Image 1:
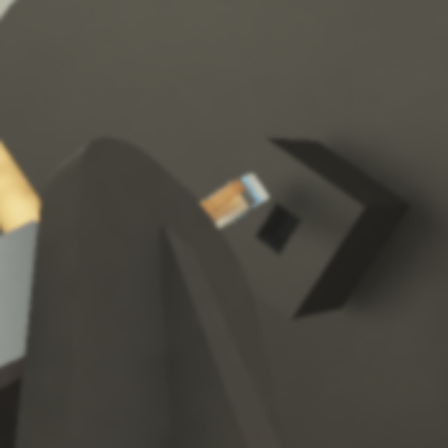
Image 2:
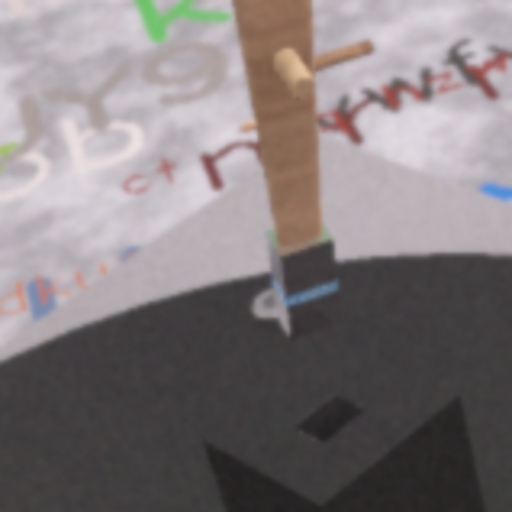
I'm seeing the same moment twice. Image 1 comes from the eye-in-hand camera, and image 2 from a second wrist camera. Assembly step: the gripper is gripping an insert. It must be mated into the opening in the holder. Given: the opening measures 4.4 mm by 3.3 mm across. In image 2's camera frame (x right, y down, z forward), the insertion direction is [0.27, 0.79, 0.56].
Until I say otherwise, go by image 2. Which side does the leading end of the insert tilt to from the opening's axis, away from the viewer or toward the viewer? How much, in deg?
Away, 9 deg

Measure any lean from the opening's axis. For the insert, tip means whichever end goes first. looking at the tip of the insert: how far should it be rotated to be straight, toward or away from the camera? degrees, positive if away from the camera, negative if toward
-9°

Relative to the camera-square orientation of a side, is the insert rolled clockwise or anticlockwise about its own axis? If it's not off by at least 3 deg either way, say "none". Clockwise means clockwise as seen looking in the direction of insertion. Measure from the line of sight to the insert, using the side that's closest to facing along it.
Anticlockwise

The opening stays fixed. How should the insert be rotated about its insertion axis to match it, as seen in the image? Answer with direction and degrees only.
counterclockwise 23 degrees

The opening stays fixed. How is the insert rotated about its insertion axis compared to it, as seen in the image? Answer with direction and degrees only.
clockwise 23 degrees

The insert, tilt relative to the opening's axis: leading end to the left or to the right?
Left

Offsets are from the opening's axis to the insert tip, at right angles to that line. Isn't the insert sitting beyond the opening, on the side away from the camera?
Yes

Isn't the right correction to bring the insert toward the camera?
Yes
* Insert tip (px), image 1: [245, 196]
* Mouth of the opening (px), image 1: [277, 228]
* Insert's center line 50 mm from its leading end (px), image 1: [77, 276]
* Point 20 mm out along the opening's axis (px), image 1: [198, 234]
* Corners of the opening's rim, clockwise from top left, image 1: [276, 202], [300, 220], [278, 254], [255, 236]
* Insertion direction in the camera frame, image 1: [0.53, -0.06, 0.84]
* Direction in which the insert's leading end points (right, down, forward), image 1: [0.39, -0.18, 0.91]
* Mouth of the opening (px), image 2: [329, 417]
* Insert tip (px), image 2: [309, 320]
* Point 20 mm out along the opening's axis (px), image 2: [269, 199]
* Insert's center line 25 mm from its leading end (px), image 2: [278, 51]
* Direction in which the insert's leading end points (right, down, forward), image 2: [0.15, 0.71, 0.69]
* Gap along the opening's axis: 7 mm
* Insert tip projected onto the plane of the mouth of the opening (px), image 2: [327, 387]
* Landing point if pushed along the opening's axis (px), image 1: [269, 195]

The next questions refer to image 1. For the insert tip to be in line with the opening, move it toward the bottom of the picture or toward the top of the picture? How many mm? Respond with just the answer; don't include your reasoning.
Down, 4 mm
